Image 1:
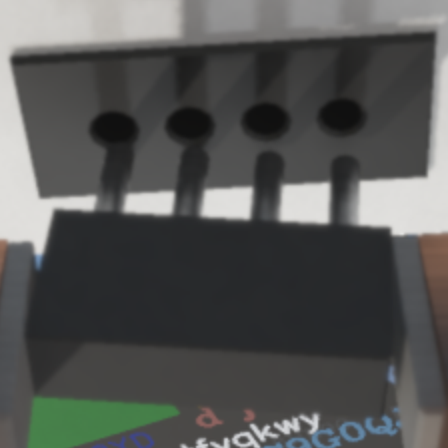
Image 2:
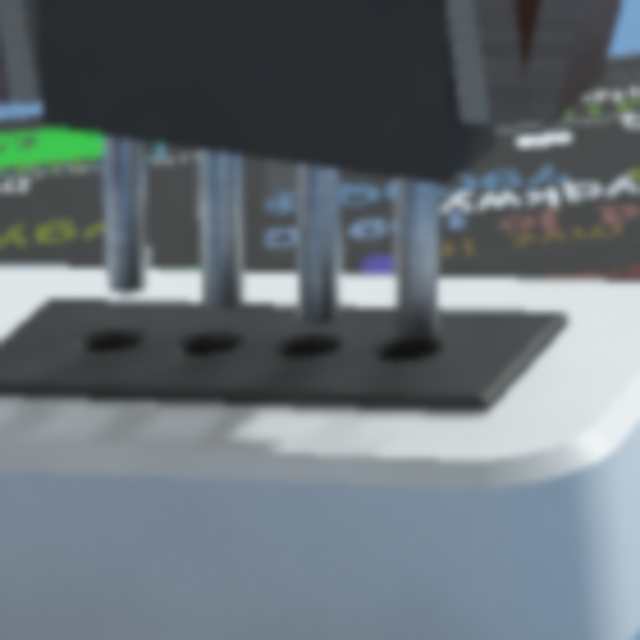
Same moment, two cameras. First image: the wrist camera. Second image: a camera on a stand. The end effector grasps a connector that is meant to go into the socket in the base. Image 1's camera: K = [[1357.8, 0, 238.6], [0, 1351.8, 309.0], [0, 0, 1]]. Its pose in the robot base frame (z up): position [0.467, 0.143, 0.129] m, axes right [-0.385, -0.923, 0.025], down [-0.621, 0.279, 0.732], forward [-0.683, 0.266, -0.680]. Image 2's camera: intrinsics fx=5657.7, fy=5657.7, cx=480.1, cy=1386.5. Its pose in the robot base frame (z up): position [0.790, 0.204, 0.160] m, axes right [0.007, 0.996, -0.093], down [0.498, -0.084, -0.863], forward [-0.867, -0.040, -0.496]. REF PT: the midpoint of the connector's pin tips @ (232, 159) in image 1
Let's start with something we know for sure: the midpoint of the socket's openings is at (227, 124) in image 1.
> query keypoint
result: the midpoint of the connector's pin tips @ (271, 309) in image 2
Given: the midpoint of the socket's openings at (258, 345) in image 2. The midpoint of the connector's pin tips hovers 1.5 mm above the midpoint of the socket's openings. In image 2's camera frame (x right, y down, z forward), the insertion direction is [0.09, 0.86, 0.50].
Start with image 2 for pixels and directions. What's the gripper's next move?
Swing the connector's back end 5° left, pivoting on its leading end. Twist it 3° counterclockwise, as seen from its back end. Shift the connector 1 mm left and 3 mm toward the camera. Then guide it straight in.
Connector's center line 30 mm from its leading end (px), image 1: (206, 376)
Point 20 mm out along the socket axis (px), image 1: (231, 258)
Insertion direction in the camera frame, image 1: [-0.02, -0.73, 0.68]
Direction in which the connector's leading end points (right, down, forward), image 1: [0.07, -0.74, 0.67]
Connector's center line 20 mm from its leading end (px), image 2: (266, 50)
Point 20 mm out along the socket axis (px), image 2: (228, 85)
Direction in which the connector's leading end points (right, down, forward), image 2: [0.00, 0.85, 0.52]
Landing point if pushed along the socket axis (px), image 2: (273, 328)
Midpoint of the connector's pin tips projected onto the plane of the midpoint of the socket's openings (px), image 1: (232, 150)
